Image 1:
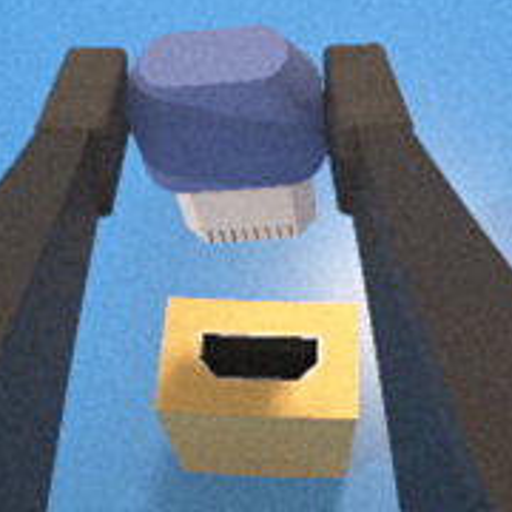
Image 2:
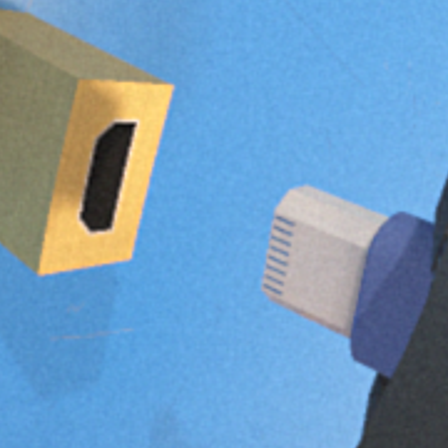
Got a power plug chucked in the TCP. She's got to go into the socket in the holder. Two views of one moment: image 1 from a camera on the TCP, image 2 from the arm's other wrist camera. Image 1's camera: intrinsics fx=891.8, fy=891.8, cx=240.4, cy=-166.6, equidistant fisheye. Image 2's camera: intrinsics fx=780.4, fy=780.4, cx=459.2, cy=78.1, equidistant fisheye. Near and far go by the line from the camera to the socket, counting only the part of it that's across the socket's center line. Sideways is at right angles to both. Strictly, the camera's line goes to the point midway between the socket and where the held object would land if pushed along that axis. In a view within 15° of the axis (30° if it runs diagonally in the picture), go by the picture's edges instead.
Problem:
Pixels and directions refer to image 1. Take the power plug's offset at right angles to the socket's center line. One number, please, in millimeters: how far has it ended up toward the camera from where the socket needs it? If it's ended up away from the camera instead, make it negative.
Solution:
-10.5 mm
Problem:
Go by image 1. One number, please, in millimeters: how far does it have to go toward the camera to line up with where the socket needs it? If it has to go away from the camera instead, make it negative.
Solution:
+10.5 mm
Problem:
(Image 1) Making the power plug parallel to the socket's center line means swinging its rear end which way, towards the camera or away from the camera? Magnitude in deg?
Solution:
1° away
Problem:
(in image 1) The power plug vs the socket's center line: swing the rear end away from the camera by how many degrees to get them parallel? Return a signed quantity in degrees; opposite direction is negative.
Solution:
1
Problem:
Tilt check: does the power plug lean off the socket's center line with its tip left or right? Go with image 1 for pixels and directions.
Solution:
right
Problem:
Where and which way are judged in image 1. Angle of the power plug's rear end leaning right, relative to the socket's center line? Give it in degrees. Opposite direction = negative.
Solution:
-4
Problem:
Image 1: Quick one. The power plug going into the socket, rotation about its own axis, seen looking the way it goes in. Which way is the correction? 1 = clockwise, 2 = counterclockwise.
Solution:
1
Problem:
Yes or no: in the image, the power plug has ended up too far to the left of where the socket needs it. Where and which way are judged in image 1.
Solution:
No
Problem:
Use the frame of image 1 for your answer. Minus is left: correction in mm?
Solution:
-1.1 mm
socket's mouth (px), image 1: [258, 357]
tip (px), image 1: [251, 219]
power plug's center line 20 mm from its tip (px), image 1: [233, 142]
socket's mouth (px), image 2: [105, 178]
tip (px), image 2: [281, 245]
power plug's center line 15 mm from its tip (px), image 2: [365, 282]
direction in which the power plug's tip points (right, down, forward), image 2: [-0.89, -0.25, 0.39]
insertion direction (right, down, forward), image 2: [-0.87, -0.32, 0.37]
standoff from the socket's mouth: 28.4 mm
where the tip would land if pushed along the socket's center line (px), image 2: [151, 172]
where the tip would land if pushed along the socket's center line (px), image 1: [259, 300]
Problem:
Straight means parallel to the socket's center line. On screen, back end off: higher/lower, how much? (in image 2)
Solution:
Higher, 3°
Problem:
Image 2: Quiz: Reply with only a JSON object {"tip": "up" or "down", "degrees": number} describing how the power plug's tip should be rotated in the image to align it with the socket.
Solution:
{"tip": "up", "degrees": 3}
